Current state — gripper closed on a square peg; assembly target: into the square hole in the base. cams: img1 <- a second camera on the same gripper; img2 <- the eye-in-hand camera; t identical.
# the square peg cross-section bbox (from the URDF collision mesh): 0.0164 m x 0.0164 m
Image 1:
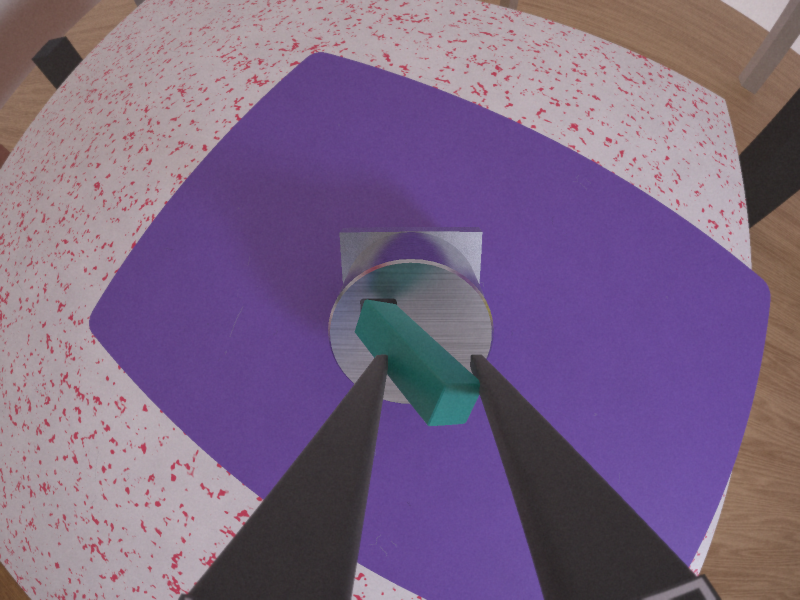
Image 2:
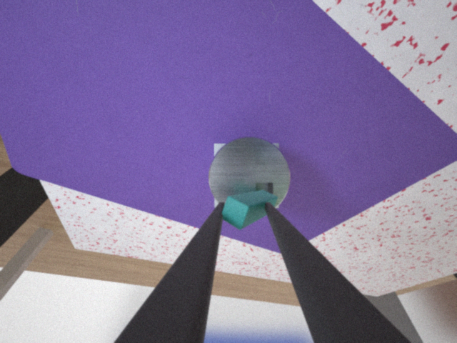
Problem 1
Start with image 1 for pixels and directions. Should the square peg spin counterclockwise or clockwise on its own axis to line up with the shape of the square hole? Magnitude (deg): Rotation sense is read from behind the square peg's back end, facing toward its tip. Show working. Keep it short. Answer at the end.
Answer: Across its tip, its midline runs from [370, 333] to [380, 302]
Matched to the square hole, that would run from [376, 333] to [374, 302]
So it's rolled about 21° clockwise
=> Counterclockwise, 21°
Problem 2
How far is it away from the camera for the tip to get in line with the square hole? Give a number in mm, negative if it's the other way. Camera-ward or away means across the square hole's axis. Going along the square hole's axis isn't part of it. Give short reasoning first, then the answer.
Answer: Tip at [375, 318], square hole at [378, 315]
Gap along the axis ≈ 18.2 mm
Pushed straight in, it lands at [378, 301]
Its miss has a component of 13.3 px toward the camera
Scale that way ≈ 1.85 px/mm
Offset = 13.3 / 1.85 = 7.2 mm
=> 7.2
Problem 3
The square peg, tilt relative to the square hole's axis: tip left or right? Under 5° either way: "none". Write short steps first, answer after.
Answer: Tip at [375, 318]
50 mm back along its center line: [433, 380]
If it were straight, that would be at [362, 386]
The difference has a component of 69.6 px right
At about 2.98 px/mm, that's 69.6 / 2.98 = 23.4 mm
Its back end leans asin(23.4 / 50) = 28° that way, so its tip points left
=> Left
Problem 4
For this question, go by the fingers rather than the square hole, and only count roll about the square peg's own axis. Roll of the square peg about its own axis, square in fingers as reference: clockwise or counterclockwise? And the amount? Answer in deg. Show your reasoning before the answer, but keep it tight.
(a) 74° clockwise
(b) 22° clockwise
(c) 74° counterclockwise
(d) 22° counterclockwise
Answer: Across its tip, its midline runs from [370, 333] to [380, 302]
Square in the fingers, that would run from [376, 333] to [374, 302]
So it's rolled about 22° clockwise
=> b
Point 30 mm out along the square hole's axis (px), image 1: [373, 346]
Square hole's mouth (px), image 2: [264, 191]
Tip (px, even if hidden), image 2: [267, 201]
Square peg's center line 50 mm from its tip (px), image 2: [244, 209]
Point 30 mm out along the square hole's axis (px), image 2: [269, 195]
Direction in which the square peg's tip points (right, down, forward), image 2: [0.51, 0.02, 0.86]
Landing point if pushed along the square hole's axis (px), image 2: [264, 198]
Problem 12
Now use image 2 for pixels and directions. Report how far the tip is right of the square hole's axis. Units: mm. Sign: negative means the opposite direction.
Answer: -0.2
